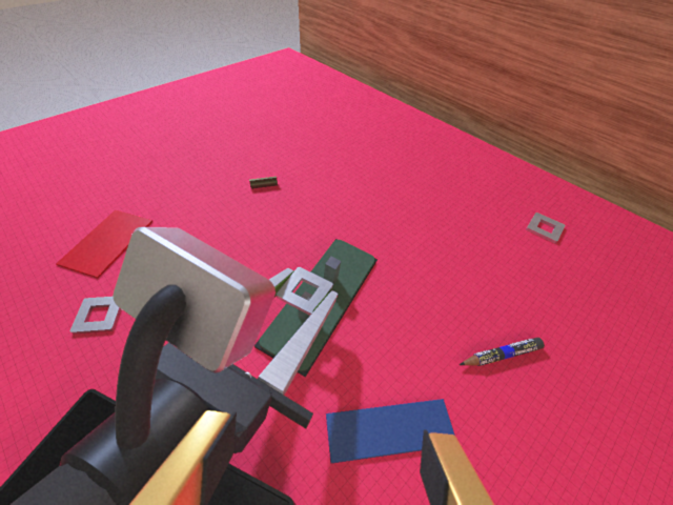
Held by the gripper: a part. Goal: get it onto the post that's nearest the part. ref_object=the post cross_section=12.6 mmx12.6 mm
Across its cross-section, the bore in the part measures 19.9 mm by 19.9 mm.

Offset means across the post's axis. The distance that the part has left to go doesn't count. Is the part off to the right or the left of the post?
It's off to the left.

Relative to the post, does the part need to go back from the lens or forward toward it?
Forward toward the lens, 2.1 mm.
